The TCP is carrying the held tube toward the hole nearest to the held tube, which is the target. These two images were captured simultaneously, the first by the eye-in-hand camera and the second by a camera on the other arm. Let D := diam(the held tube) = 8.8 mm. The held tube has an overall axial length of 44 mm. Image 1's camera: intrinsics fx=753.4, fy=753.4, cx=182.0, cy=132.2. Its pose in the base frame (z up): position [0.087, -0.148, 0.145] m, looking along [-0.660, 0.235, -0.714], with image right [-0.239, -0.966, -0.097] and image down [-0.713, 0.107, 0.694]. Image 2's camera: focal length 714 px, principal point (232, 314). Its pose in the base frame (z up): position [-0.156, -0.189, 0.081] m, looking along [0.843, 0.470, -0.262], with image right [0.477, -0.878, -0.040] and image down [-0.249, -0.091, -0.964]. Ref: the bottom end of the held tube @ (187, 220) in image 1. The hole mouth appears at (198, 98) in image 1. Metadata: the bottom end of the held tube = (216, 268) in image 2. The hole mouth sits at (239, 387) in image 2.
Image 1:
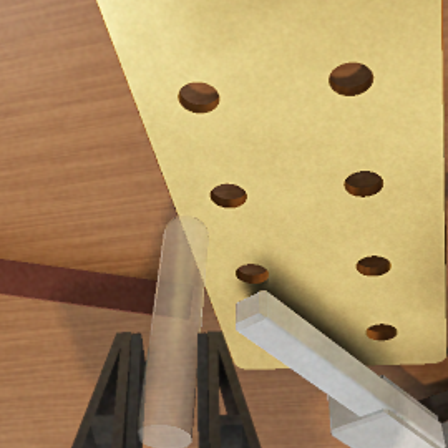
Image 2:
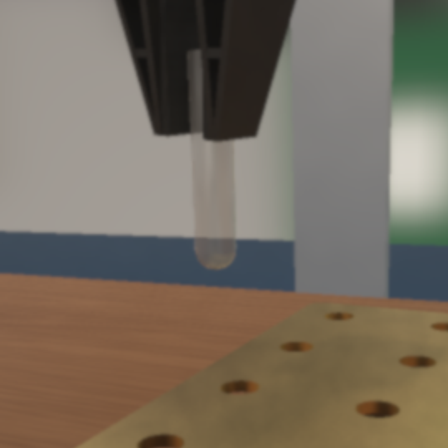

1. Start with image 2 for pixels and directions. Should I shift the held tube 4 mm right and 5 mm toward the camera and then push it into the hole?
Not yet. That move goes the wrong way. Shift the held tube 4 mm right and 5 mm away from the camera. Then slide it straight in.

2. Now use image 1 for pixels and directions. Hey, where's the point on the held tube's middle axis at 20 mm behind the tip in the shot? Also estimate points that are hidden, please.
(178, 305)

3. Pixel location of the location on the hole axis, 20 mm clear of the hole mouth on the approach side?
(190, 163)

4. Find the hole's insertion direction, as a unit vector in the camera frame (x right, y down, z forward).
[0.10, -0.69, 0.71]

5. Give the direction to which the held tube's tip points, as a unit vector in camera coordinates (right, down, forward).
[0.09, -0.68, 0.72]

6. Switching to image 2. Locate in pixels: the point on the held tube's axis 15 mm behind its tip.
(214, 198)

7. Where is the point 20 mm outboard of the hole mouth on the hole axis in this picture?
(236, 304)

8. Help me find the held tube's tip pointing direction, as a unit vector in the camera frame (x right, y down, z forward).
[0.03, 0.97, 0.26]

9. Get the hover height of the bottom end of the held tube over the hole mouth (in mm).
30 mm

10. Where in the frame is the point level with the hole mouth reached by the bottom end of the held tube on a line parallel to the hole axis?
(222, 395)

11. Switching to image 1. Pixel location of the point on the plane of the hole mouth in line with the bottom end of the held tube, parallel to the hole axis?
(199, 119)
